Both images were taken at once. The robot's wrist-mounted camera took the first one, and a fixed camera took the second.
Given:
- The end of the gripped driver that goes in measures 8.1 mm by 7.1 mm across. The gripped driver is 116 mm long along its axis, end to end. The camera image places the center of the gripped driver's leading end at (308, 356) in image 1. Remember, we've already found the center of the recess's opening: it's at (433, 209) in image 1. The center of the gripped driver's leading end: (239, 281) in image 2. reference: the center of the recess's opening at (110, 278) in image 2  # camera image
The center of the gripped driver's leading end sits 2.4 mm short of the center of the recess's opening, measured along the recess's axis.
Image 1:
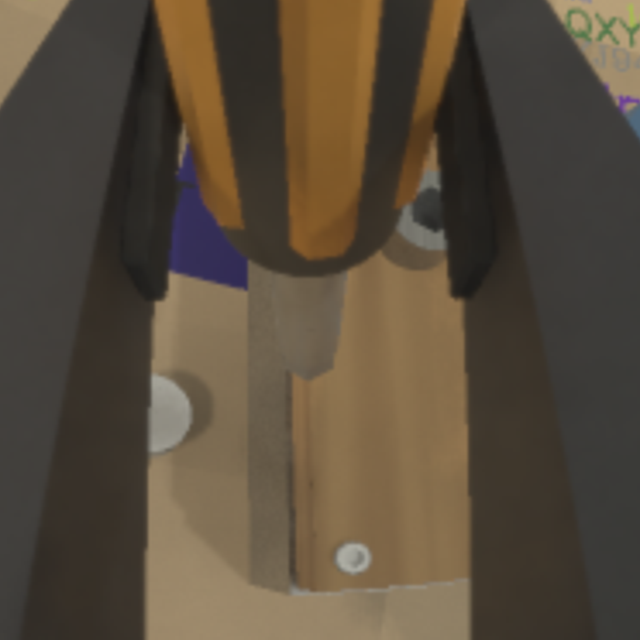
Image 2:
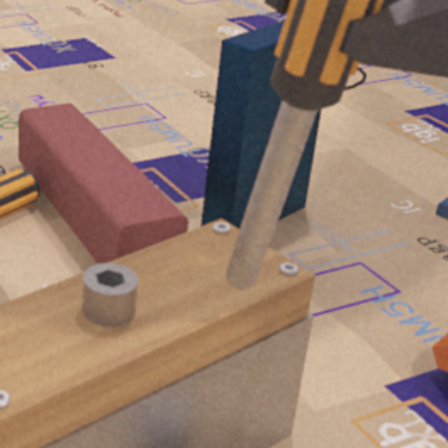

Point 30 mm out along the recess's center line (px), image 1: (498, 126)
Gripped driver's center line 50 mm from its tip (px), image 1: (308, 241)
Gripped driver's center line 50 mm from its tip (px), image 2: (290, 131)
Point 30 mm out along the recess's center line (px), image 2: (116, 183)
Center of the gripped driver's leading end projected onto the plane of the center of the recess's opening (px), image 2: (238, 288)
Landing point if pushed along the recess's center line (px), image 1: (305, 360)

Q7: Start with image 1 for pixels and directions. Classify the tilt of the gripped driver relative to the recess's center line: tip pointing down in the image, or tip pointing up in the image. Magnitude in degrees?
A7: Down, 0.5°

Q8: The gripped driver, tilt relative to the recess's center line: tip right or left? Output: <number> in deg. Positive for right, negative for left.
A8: 11.2

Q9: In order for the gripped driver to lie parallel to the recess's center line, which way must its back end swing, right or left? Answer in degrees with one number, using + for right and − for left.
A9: 11.2

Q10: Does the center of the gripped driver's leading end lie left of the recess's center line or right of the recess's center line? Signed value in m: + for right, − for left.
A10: -0.0219

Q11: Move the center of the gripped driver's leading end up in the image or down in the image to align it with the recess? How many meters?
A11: Up, 0.0269 m

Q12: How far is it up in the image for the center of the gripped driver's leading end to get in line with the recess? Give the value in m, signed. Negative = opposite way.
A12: 0.0269
